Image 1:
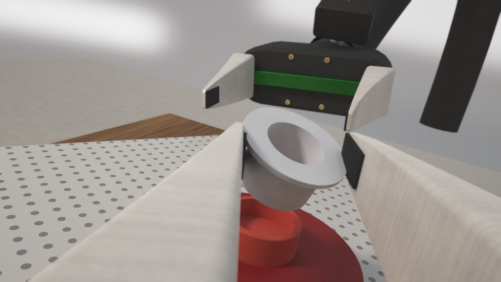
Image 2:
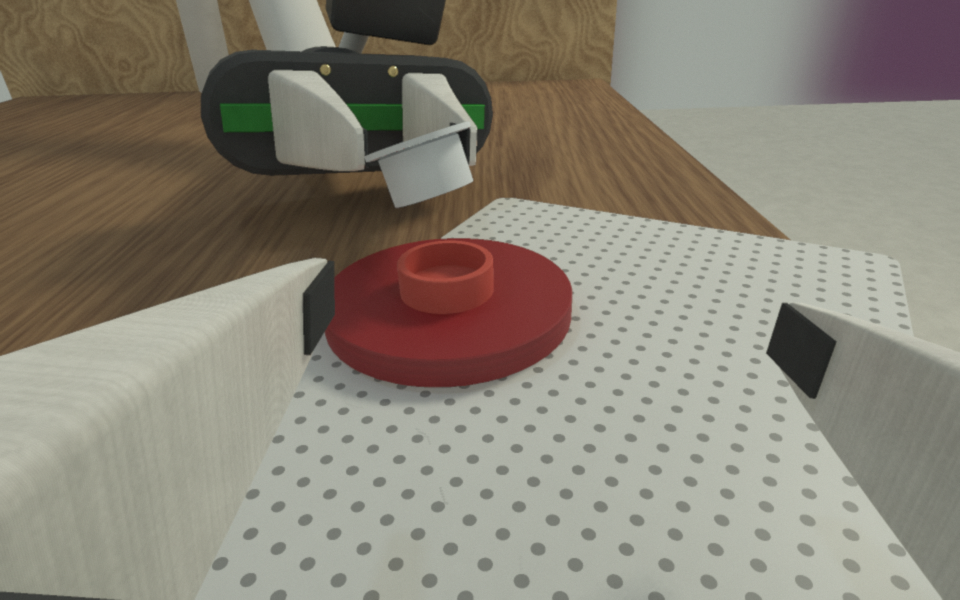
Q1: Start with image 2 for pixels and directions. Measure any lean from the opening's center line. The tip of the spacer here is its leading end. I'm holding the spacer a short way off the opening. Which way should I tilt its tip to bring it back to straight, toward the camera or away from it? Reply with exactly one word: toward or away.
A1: away

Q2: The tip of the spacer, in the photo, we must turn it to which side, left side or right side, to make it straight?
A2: left

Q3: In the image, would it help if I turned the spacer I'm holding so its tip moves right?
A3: No

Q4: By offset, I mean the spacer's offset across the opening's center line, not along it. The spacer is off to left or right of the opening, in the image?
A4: Left

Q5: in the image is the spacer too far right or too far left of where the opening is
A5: too far left

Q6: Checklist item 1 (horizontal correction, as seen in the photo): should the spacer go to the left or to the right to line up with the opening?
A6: Right

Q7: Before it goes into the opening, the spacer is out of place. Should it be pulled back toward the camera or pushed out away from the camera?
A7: Pulled back

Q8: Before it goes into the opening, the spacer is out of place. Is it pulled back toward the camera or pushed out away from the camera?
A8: Pushed out
